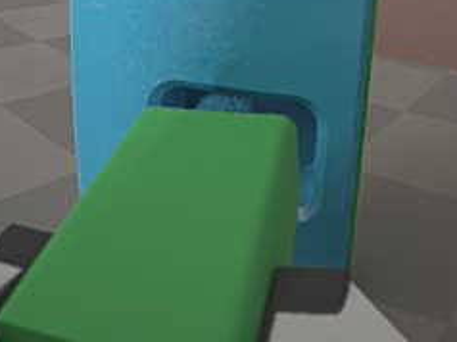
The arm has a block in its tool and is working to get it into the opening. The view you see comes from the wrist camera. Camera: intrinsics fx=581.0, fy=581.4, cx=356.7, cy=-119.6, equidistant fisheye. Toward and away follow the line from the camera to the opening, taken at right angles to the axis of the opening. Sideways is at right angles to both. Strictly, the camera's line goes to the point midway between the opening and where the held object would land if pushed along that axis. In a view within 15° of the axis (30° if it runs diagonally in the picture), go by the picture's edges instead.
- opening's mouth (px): (233, 155)
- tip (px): (220, 161)
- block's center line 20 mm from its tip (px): (189, 239)
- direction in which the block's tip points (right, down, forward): [0.01, -0.11, 0.99]
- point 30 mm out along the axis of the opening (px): (191, 248)
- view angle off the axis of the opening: 30 deg
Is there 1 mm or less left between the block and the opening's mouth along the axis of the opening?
no
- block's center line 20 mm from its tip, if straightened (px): (187, 228)
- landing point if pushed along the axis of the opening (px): (235, 132)
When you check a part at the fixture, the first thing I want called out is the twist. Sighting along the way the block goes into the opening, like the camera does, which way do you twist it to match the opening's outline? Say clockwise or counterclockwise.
clockwise
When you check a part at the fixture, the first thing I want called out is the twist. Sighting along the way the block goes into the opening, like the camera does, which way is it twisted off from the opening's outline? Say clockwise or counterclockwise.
counterclockwise
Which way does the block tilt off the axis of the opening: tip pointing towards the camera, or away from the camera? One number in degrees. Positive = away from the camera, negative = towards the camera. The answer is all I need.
-5
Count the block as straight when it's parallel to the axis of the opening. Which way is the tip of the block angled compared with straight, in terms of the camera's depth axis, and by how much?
Toward the camera, 5°
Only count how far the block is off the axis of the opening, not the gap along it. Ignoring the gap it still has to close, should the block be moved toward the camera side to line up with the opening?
No
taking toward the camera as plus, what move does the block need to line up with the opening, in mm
-4.8 mm
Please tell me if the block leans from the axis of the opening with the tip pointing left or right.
left
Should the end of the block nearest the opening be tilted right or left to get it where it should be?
right
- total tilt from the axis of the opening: 6 deg
